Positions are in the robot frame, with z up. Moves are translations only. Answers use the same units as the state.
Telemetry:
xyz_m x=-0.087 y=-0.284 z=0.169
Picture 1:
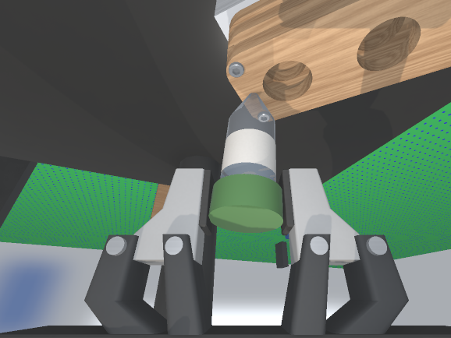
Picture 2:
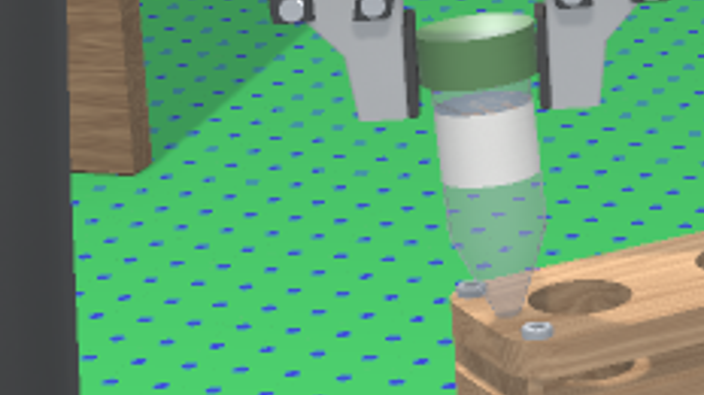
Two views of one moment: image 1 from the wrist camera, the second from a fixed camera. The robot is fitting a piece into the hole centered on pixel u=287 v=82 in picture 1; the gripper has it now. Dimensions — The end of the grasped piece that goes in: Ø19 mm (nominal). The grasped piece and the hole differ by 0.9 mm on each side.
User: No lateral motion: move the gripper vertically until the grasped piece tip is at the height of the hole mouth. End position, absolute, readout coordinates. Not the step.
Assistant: x=-0.087 y=-0.284 z=0.169
